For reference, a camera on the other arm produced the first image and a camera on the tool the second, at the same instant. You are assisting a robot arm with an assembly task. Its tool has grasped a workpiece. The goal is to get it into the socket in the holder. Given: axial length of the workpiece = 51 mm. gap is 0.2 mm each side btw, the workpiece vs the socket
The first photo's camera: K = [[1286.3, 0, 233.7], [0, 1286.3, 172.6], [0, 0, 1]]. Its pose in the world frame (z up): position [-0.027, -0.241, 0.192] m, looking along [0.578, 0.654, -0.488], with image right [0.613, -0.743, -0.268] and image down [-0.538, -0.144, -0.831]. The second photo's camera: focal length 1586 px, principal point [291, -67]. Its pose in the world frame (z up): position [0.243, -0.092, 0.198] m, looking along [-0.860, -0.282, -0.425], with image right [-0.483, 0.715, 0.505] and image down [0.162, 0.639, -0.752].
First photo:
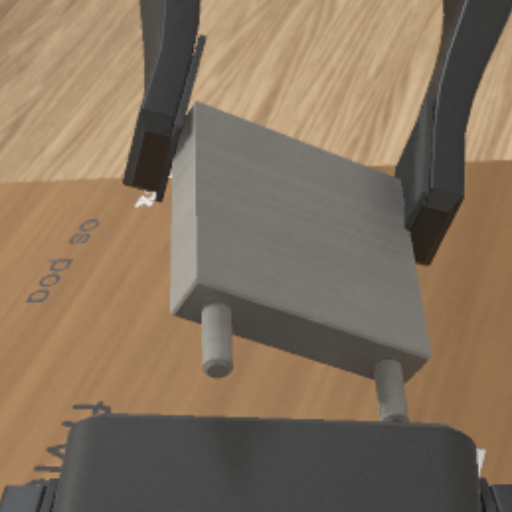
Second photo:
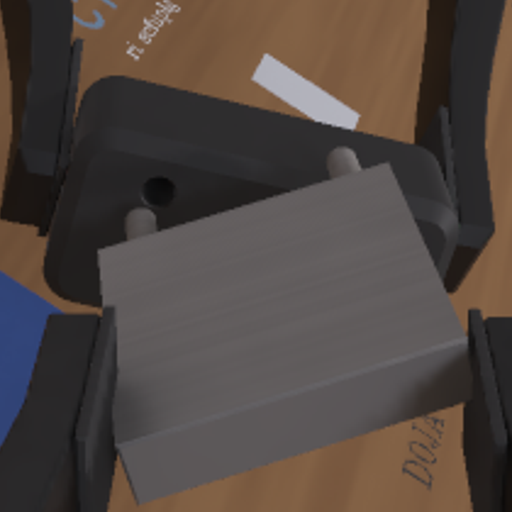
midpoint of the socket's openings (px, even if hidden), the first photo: [280, 439]
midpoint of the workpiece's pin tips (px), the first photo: [309, 399]
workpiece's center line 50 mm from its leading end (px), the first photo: [288, 159]
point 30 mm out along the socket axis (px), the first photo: [289, 281]
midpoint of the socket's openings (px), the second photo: [257, 214]
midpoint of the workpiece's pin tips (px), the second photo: [240, 188]
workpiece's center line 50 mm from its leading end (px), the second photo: [300, 419]
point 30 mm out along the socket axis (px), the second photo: [268, 336]
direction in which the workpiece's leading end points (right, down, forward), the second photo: [-0.16, -0.35, 0.92]
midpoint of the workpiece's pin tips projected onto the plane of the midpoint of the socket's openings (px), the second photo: [239, 177]
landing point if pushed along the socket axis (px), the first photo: [308, 418]
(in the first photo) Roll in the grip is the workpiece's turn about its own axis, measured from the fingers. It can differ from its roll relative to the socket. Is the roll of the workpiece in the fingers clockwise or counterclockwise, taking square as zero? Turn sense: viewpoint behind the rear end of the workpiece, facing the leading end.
counterclockwise
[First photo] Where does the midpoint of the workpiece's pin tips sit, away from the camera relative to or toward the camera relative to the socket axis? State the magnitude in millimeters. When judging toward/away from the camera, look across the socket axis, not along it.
toward, 5 mm
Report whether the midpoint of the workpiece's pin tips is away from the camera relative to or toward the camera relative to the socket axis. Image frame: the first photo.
toward
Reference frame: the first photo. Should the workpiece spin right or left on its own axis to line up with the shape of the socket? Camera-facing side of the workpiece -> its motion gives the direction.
left
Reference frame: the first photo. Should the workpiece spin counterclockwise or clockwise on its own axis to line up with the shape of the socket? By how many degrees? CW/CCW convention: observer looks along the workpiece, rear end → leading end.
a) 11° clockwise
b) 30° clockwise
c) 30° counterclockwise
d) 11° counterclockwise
b
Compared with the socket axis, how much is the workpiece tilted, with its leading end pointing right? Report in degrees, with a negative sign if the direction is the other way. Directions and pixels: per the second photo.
-5
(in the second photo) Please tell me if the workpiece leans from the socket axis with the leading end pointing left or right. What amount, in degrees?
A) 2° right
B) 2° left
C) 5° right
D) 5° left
D
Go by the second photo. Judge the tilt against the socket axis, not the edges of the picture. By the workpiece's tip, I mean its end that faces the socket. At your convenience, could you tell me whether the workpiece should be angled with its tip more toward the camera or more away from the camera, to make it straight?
Away
